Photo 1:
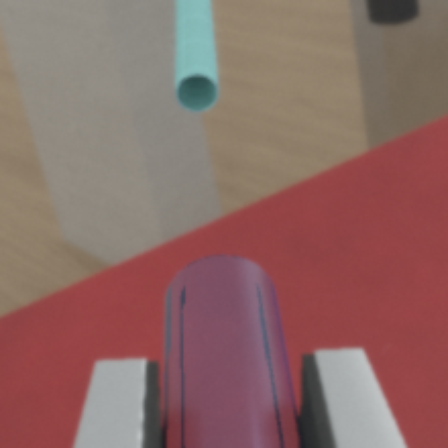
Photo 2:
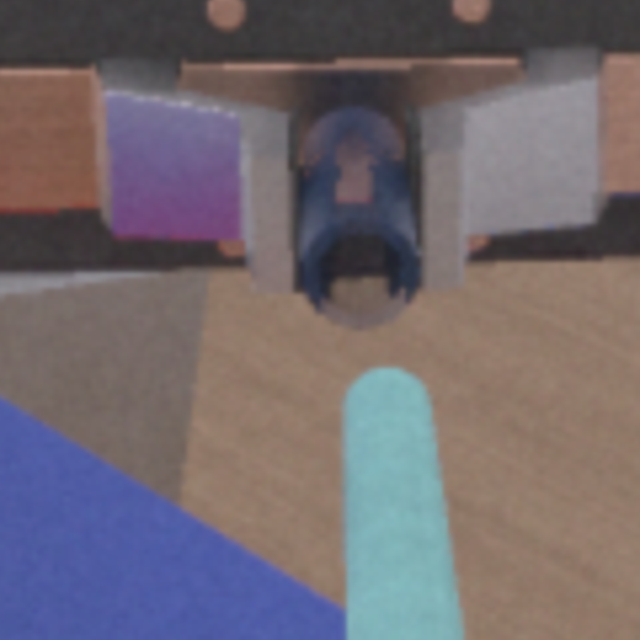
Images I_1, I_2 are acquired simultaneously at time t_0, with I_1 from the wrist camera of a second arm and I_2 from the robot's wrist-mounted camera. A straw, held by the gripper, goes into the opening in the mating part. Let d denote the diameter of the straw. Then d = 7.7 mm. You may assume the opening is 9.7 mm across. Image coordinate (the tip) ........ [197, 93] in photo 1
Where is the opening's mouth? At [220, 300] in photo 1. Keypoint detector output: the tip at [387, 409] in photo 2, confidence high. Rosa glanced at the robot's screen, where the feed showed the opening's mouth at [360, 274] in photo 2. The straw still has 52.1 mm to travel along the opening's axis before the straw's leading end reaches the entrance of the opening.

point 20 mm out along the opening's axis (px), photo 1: [213, 212]
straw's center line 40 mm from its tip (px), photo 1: [193, 8]
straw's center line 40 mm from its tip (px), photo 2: [400, 578]
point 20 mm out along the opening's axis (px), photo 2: [364, 335]
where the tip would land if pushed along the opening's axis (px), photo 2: [372, 234]
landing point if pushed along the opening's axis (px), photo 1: [208, 268]
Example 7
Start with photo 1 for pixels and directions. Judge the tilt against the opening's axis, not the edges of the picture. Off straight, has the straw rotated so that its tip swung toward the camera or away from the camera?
Away from the camera
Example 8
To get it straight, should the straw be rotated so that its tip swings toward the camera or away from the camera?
Toward the camera
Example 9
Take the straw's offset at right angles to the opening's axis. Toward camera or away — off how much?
5 mm toward the camera.
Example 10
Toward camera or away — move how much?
5 mm away from the camera.
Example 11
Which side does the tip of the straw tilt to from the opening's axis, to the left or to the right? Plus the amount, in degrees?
left, 1 deg
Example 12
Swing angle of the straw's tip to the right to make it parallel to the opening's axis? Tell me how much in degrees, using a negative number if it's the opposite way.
+1
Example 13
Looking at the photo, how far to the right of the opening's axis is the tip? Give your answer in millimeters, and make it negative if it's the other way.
-1
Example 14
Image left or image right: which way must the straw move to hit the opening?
Image right
